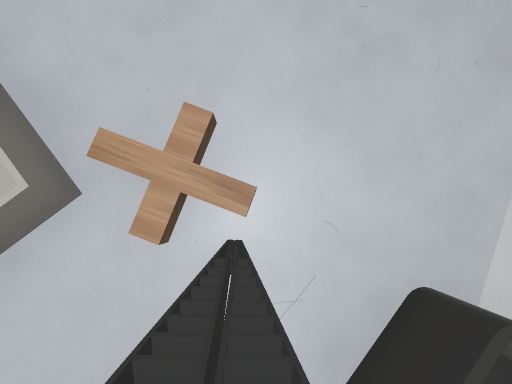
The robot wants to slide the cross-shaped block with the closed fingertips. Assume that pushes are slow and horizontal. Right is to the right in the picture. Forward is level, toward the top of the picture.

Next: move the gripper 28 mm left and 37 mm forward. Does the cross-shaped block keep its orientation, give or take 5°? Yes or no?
No

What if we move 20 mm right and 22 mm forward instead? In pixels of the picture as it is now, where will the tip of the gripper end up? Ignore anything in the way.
(266, 213)

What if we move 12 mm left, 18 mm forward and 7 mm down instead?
(216, 219)
